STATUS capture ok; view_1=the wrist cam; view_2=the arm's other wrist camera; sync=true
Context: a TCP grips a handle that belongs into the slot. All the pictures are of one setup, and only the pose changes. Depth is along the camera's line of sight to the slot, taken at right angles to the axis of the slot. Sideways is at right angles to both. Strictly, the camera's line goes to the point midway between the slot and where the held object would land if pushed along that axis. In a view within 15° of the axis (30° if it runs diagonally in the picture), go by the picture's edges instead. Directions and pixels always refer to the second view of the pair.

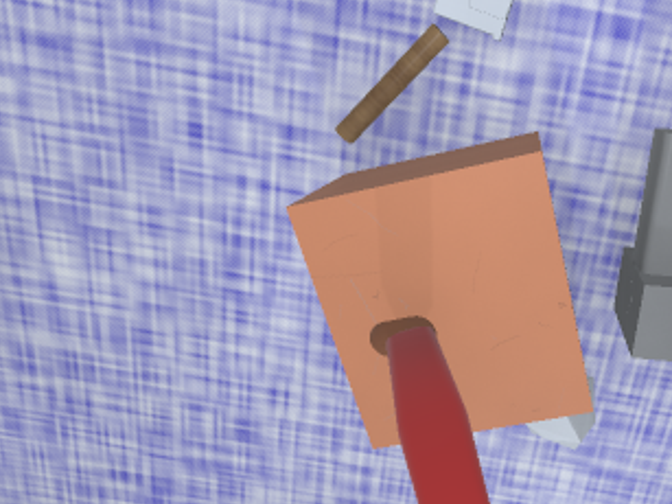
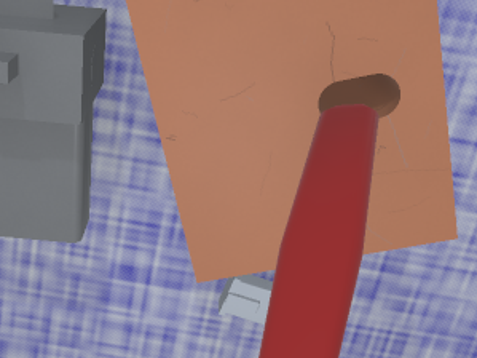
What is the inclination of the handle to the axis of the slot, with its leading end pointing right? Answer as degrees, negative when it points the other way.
+17

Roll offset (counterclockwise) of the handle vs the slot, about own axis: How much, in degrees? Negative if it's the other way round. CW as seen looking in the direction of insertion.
-1

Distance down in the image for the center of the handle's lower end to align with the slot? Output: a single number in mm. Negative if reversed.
-1.7
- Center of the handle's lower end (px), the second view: x=350, y=110
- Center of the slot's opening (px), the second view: x=359, y=99
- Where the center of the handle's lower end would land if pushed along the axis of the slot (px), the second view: x=348, y=107

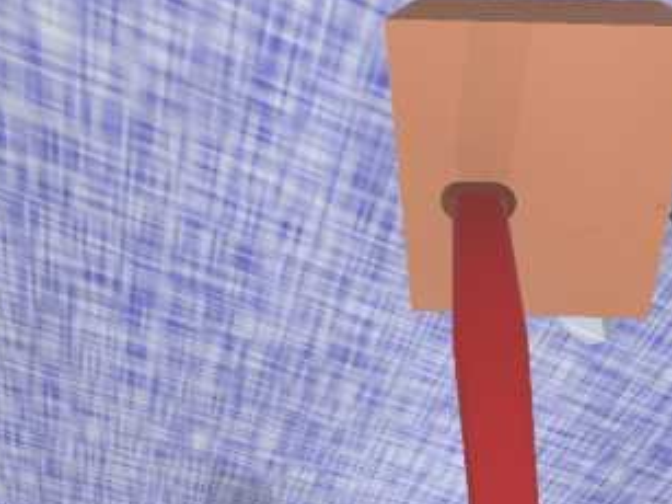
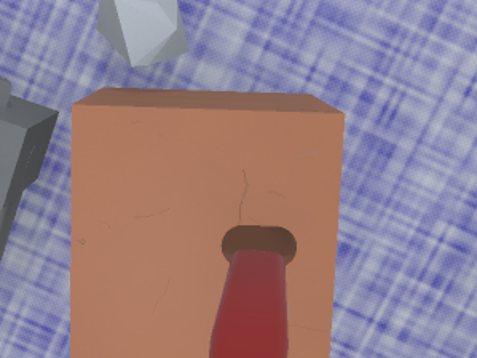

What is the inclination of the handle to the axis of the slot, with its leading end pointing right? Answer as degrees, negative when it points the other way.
+5

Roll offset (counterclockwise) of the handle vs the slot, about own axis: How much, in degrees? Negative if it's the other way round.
-1

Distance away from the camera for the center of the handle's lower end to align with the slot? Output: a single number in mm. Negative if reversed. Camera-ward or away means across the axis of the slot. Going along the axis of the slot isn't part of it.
-2.1
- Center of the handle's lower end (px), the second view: x=258, y=256
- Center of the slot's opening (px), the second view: x=259, y=246
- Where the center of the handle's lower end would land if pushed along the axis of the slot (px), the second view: x=258, y=255

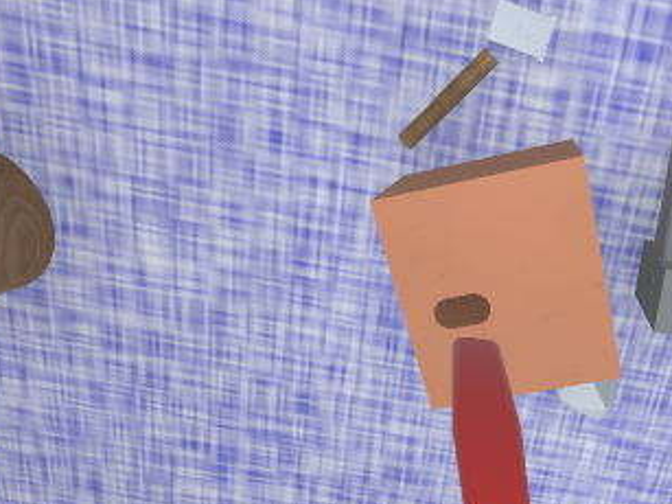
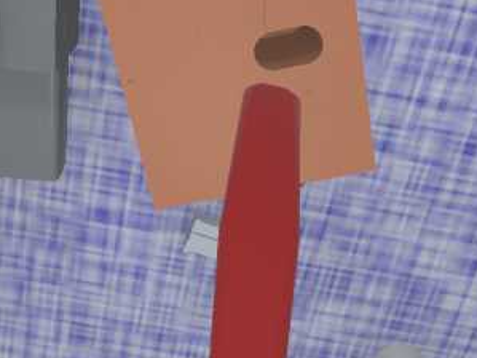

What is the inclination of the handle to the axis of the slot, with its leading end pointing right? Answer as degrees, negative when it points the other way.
+10

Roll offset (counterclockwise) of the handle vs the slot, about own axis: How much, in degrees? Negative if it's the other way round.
-22
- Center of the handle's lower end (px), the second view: x=272, y=90
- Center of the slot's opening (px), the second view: x=288, y=48
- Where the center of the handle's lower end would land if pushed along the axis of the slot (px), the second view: x=261, y=57
